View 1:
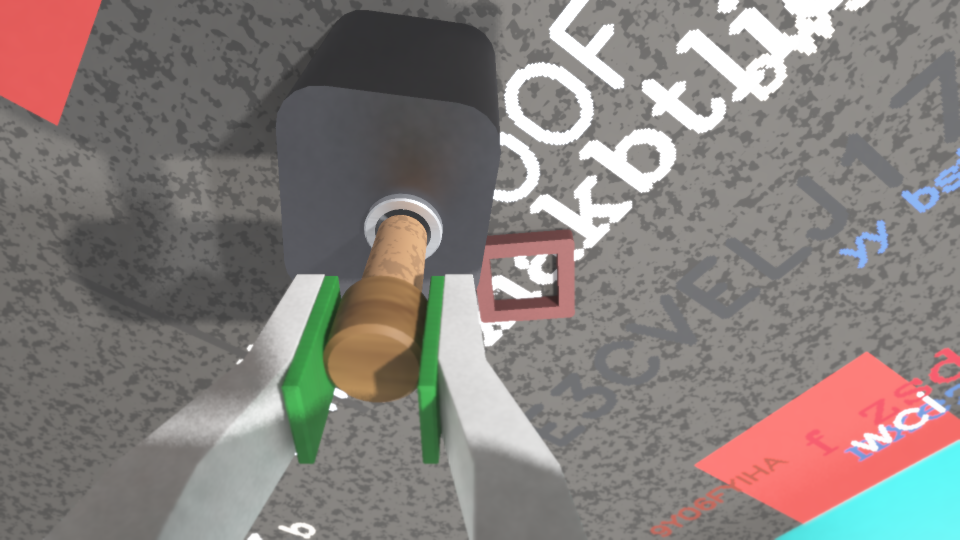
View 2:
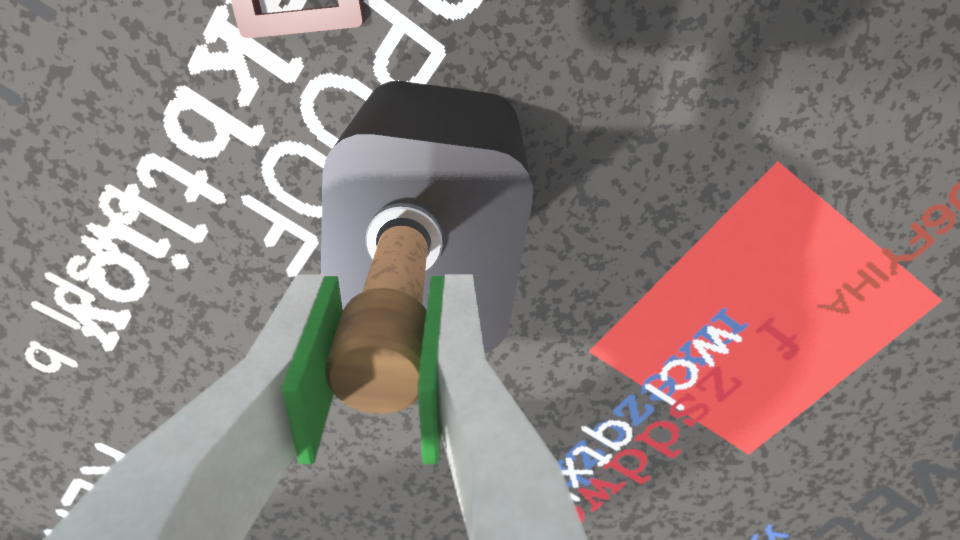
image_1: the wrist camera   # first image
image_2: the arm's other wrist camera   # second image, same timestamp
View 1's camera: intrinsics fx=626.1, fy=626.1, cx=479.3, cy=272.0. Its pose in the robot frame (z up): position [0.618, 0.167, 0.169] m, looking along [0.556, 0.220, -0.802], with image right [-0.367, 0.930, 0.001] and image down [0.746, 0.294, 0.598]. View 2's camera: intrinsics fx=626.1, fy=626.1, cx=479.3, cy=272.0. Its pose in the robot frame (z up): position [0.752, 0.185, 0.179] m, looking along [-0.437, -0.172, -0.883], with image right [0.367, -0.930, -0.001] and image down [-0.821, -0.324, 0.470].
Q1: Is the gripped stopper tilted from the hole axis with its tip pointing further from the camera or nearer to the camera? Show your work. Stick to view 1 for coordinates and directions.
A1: Tip at (402, 237)
30 mm back along its center line: (383, 322)
If it were straight, that would be at (385, 332)
The difference has a component of 9.6 px nearer to the camera
At about 4.31 px/mm, that's 9.6 / 4.31 = 2.2 mm
Its back end leans asin(2.2 / 30) = 4° that way, so its tip points further from the camera
Final answer: Further

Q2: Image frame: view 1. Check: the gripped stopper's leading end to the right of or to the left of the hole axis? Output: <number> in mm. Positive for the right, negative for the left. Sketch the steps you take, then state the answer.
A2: Tip at (402, 237), hole at (403, 233)
Gap along the axis ≈ 1.7 mm
Pushed straight in, it lands at (402, 232)
Its miss has a component of 0.1 px to the left
Scale that way ≈ 4.72 px/mm
Offset = 0.1 / 4.72 = 0.0 mm
Final answer: 0.0

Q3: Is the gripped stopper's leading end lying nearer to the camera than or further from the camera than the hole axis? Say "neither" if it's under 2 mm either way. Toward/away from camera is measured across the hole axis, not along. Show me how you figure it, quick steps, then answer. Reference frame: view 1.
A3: View 1: tip at (402, 237), hole at (403, 233)
View 2: tip at (402, 247), hole at (403, 243)
Let g be the gap along the axis, d the offset away from view 1's camera, and s the offset to the right in view 1
s ≈ 0.0 mm
In view 1 it looks 0.9 mm out along the axis: 0.56 g + 0.83 d = 0.9
In view 2 it looks 0.9 mm out along the axis: 0.44 g - 0.9 d + 0.05 s = 0.9
Solving: g = 1.8 mm, d = -0.1 mm
Final answer: neither

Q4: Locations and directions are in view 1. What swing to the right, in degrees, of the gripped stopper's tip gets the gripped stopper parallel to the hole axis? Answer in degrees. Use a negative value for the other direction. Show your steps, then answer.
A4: Tip at (402, 237)
30 mm back along its center line: (383, 322)
If it were straight, that would be at (385, 332)
The difference has a component of 3.0 px to the left
At about 5.86 px/mm, that's 3.0 / 5.86 = 0.5 mm
Its back end leans asin(0.5 / 30) = 1° that way, so its tip points to the right
Final answer: -1

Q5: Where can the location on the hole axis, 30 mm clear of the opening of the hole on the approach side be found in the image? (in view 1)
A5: (386, 326)

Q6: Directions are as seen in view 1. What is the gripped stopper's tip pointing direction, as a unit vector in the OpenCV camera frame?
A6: [0.00, -0.54, 0.84]

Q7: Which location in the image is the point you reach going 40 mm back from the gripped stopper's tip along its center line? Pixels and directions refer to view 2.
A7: (376, 373)

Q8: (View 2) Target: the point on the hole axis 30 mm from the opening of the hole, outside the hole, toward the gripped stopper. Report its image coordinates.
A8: (385, 317)

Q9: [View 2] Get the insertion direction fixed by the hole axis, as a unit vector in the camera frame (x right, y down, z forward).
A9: [0.00, -0.47, 0.88]

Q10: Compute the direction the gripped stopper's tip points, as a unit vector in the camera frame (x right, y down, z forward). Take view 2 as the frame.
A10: [0.00, -0.54, 0.84]

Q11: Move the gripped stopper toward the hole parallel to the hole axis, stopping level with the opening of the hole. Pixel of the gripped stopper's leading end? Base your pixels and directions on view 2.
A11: (403, 243)

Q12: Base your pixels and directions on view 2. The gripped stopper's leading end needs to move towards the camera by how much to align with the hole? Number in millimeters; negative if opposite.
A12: 0.1

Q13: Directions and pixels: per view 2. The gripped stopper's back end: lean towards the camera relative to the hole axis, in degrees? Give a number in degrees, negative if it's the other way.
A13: -4

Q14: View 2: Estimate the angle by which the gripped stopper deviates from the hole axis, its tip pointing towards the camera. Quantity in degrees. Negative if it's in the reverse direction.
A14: 4
